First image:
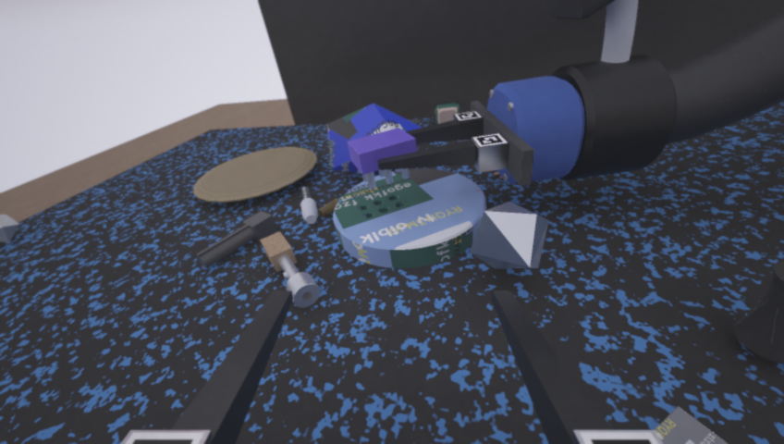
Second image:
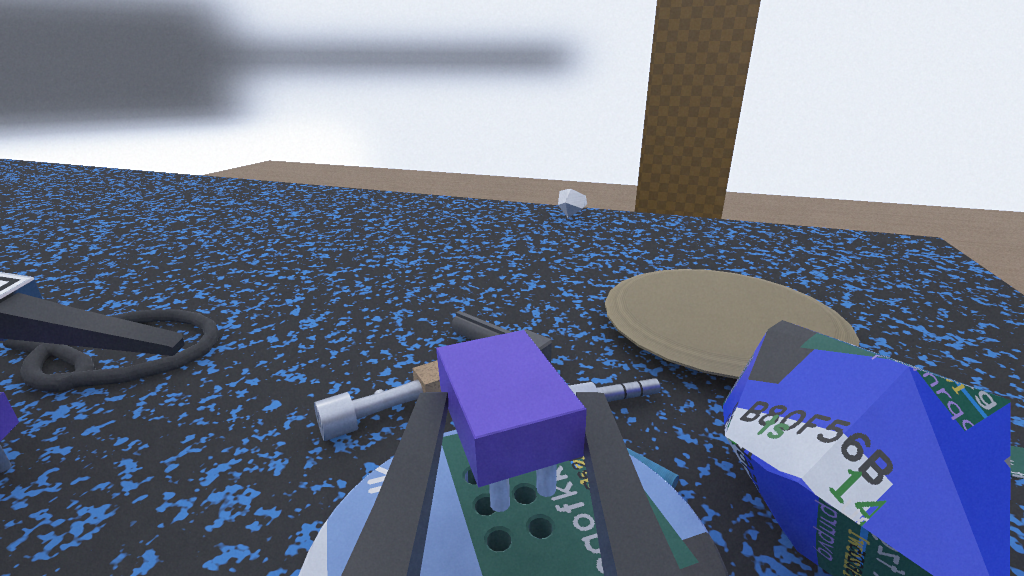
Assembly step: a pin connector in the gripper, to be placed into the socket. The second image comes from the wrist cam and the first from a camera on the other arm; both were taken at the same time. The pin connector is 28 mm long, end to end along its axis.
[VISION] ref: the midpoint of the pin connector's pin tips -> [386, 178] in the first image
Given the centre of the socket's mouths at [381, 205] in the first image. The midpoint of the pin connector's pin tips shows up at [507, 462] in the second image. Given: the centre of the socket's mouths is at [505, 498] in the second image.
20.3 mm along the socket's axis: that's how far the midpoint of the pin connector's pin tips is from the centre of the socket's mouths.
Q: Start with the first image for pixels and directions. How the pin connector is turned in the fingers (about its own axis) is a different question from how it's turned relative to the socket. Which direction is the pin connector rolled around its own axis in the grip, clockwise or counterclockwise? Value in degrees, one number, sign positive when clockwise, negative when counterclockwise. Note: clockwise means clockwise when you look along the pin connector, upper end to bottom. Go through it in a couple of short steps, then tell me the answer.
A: Across its bottom, its midline runs from [367, 184] to [404, 173]
Square in the fingers, that would run from [366, 181] to [406, 176]
So it's rolled about 20° counterclockwise
Answer: -20

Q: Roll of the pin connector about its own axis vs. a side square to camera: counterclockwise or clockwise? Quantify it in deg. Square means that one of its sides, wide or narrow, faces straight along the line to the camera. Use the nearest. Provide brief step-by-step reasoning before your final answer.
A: Across its bottom, its midline runs from [367, 184] to [404, 173]
Square to the camera, that would run from [366, 181] to [406, 175]
So it's rolled about 18° counterclockwise
Answer: 18° counterclockwise

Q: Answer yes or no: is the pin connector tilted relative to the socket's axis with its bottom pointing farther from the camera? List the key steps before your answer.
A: If it were straight, the pin connector would be seen about 64° from end-on
It's seen about 63° from end-on
Its upper end leans 64 - 63 = 1° closer to the camera, so its bottom points farther from the camera
Answer: yes

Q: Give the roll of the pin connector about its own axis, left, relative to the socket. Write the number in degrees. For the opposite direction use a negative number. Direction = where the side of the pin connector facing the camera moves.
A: -1
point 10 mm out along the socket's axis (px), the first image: [379, 193]
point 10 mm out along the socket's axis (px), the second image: [505, 472]
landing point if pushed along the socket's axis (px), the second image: [507, 517]
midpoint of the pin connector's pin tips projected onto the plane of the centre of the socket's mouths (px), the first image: [390, 204]

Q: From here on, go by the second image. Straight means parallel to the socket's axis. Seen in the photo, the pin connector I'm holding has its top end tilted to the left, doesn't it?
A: Yes

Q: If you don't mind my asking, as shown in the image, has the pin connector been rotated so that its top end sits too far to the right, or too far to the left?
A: Its top end sits 2° too far to the left.
